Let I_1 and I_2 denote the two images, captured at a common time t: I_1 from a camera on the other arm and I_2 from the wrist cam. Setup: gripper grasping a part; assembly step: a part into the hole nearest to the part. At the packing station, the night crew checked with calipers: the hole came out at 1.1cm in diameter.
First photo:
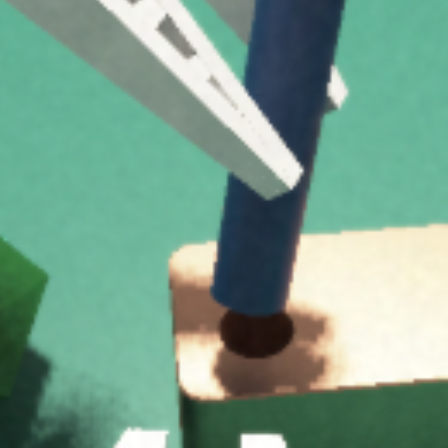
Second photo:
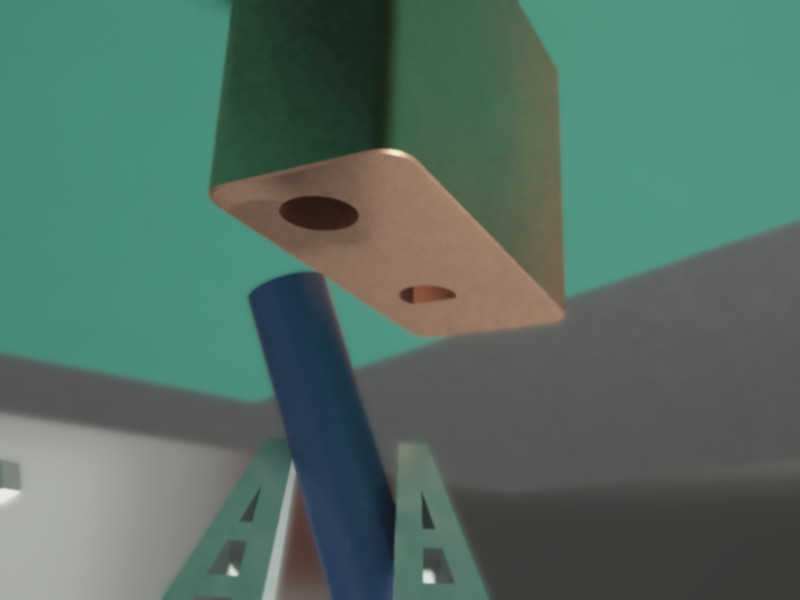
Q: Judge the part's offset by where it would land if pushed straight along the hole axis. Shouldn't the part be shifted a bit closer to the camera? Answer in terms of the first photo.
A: No
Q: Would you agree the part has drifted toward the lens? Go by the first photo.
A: Yes
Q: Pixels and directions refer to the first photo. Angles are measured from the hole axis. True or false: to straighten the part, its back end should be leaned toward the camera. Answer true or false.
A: true
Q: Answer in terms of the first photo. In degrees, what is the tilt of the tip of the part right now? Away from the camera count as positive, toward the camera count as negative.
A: -18°
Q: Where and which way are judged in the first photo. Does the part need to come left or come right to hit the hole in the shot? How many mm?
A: Right, 0.9 mm
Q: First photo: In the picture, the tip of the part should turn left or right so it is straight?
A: right
